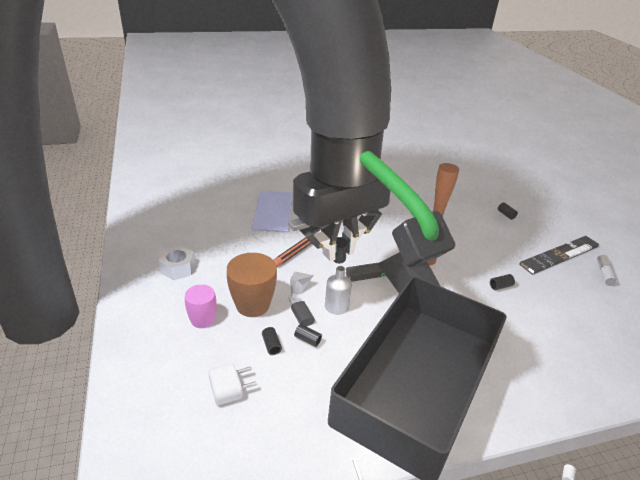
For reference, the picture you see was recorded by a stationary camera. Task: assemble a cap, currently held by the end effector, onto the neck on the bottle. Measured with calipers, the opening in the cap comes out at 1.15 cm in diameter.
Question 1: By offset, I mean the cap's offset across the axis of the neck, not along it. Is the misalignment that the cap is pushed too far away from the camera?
Yes
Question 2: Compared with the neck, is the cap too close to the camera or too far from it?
Too far
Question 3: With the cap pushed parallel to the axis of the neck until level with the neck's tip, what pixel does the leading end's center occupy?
(338, 265)
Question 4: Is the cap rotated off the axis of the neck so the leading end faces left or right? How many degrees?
1 degree right
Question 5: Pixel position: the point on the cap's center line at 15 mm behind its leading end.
(339, 249)
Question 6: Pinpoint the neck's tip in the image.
(340, 268)
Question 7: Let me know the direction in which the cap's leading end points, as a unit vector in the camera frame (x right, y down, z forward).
[-0.01, 0.67, 0.74]
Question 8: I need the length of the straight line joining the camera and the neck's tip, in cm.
55.8 cm
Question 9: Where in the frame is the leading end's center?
(339, 258)
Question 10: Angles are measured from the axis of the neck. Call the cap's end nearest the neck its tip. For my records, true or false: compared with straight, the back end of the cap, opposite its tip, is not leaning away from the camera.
True
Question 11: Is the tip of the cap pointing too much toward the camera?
No
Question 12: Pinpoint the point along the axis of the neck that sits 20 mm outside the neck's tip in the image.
(342, 254)
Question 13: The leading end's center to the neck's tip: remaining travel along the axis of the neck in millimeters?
11.0 mm
